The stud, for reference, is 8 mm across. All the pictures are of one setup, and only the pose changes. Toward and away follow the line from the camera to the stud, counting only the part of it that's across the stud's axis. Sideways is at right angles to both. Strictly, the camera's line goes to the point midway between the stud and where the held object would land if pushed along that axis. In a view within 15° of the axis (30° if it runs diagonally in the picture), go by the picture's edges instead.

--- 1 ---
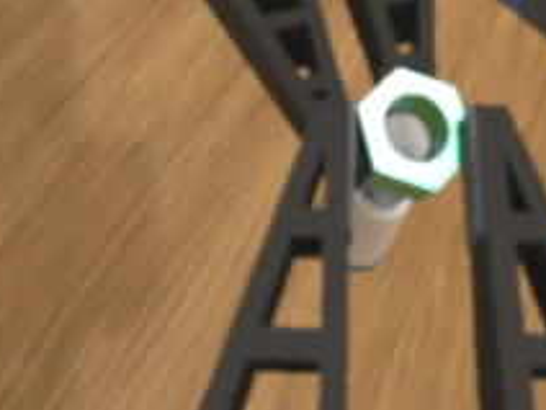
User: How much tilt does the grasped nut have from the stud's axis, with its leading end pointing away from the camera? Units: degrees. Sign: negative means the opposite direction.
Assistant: -4.3

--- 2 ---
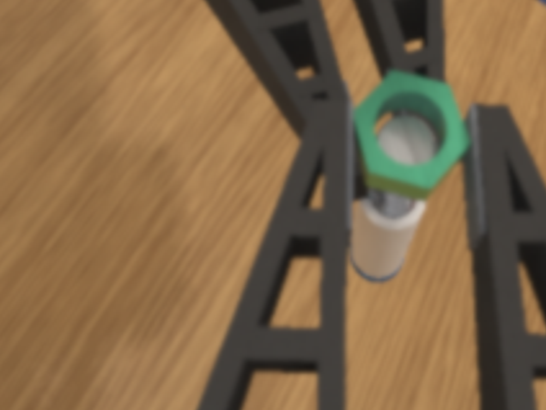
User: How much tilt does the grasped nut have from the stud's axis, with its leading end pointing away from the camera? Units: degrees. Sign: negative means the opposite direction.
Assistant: 0.0

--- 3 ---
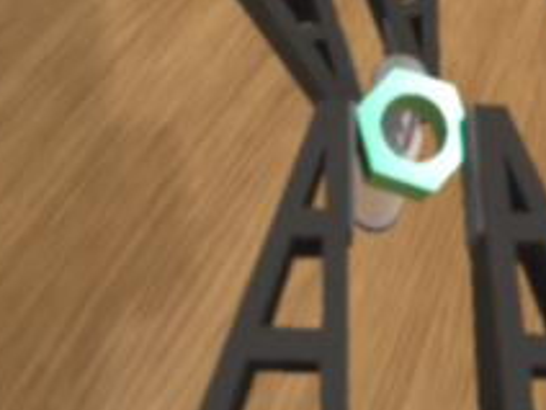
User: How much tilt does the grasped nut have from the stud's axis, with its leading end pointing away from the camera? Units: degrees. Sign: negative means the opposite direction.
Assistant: -2.3

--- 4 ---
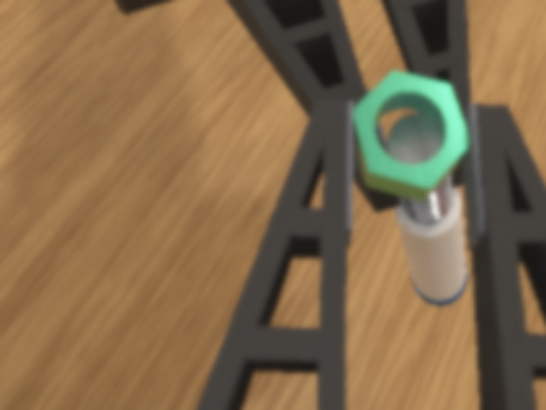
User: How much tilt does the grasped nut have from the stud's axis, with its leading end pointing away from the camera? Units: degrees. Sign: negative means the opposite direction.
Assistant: +5.0

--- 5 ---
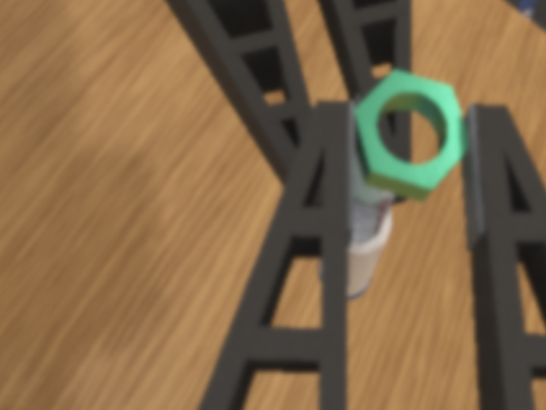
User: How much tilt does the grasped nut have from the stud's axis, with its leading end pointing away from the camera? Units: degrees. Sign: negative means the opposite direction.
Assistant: -0.9

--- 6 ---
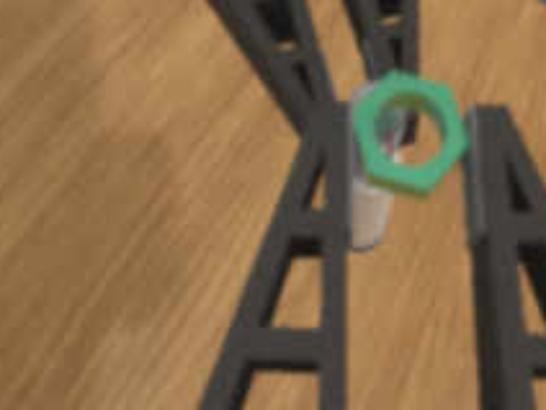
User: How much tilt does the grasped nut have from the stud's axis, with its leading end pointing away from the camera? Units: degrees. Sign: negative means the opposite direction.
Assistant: +2.0

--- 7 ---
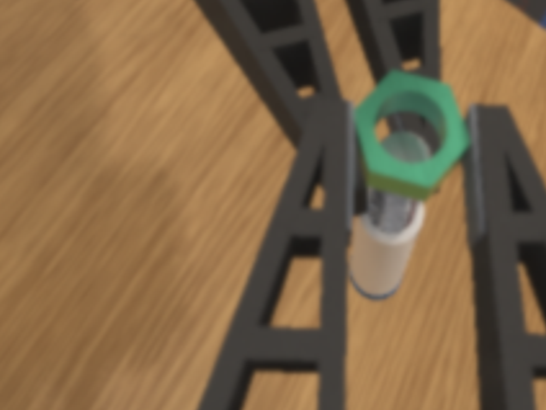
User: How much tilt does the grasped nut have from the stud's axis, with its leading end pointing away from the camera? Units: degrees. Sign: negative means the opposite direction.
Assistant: 0.0

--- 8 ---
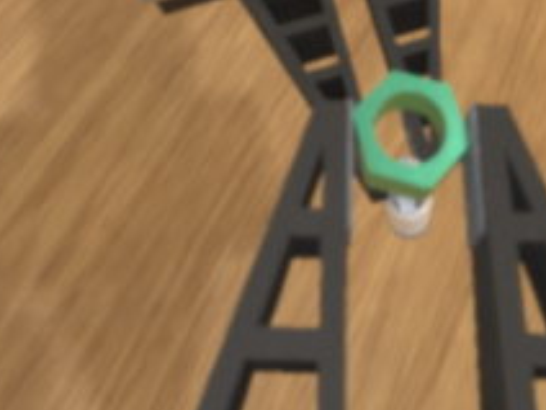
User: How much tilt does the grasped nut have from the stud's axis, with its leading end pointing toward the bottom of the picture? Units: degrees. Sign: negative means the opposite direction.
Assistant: +6.7
